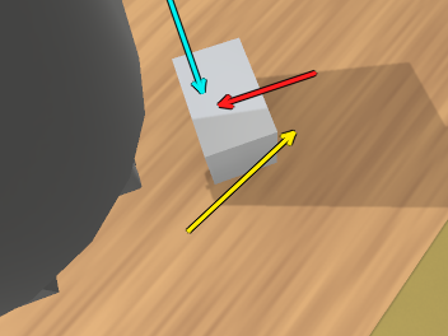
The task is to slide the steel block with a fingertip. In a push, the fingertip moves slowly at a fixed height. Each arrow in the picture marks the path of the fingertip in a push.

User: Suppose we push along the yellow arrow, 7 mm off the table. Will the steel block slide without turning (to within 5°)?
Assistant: No
